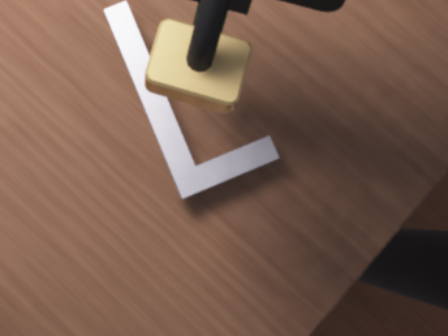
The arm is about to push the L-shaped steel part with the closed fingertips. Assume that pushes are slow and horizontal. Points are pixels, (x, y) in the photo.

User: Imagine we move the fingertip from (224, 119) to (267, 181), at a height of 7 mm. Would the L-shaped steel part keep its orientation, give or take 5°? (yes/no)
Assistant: no
